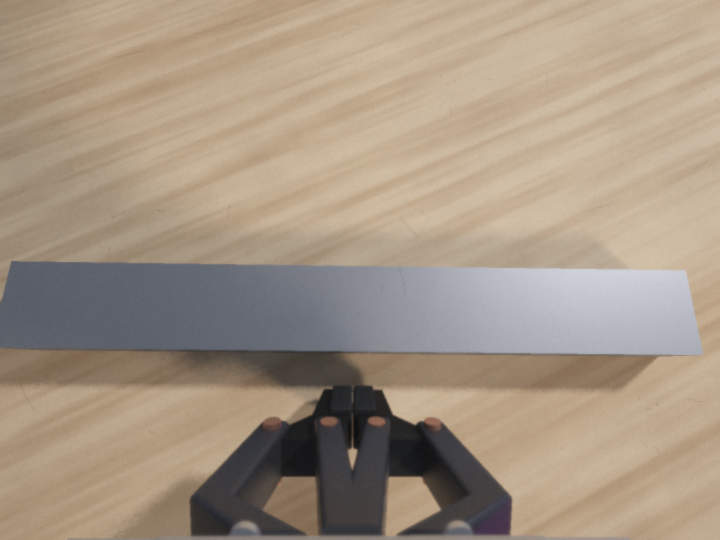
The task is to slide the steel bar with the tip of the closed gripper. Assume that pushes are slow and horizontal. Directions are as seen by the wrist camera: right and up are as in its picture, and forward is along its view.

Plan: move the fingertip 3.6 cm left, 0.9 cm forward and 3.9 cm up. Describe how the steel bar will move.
It slides, and turns clockwise by about 10° (seen from above).

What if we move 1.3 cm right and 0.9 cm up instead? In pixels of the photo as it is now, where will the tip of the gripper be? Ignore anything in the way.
[391, 378]
